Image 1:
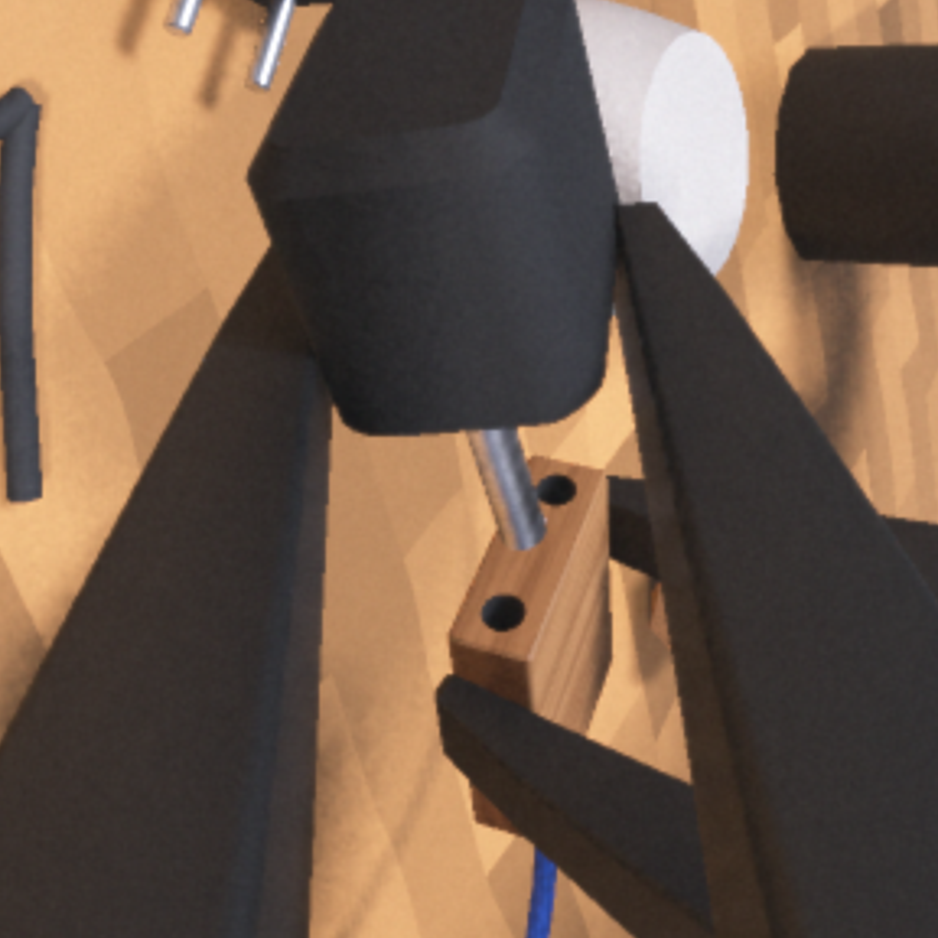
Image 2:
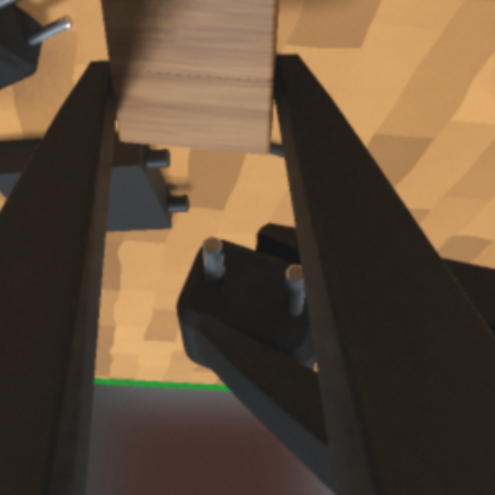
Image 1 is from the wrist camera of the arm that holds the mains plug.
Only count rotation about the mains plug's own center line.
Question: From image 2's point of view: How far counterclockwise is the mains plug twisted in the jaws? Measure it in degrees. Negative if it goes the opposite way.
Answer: 10
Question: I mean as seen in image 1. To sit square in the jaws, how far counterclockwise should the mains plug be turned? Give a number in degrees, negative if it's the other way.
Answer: 10
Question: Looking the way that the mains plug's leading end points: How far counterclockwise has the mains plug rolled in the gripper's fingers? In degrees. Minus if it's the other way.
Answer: -10
